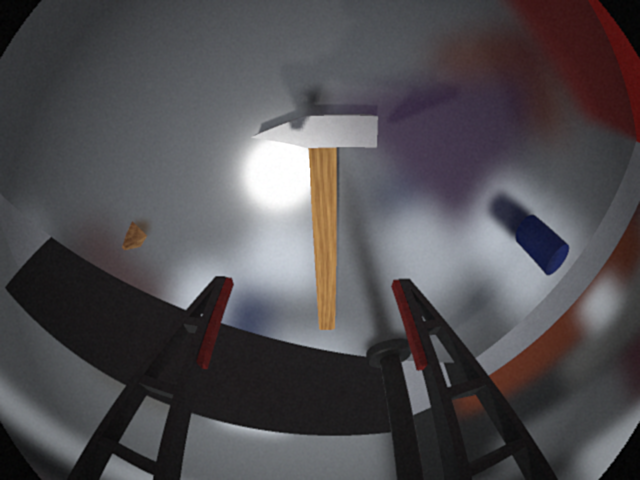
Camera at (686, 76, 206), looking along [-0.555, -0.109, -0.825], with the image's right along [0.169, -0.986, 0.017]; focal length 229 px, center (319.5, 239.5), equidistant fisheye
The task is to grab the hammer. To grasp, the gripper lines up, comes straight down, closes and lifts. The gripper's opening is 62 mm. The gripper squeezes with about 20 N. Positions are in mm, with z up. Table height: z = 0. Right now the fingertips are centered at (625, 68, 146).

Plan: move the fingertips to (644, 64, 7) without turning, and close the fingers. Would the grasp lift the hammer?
Yes.

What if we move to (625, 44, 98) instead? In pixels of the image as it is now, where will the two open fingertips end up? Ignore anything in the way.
(298, 225) and (405, 227)

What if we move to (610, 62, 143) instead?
(249, 303) and (388, 304)

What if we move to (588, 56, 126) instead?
(268, 305) and (378, 305)

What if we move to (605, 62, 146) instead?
(249, 312) and (386, 313)
